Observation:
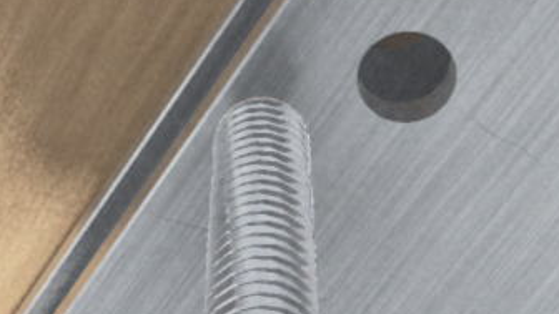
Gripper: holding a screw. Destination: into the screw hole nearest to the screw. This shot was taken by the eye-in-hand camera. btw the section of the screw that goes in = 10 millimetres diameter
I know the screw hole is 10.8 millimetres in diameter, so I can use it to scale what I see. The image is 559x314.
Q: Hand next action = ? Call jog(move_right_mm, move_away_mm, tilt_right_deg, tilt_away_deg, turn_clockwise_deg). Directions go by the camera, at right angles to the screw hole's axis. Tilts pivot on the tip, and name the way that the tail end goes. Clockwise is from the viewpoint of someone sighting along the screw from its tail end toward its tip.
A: jog(15.9, -1.4, 0, -2, 0)
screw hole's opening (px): (406, 77)
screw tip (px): (261, 136)
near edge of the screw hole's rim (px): (402, 31)
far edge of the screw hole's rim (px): (410, 122)
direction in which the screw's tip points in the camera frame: [0.00, -0.45, 0.89]
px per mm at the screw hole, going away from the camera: 8.5
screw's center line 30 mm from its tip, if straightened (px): (262, 289)
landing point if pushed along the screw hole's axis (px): (261, 105)
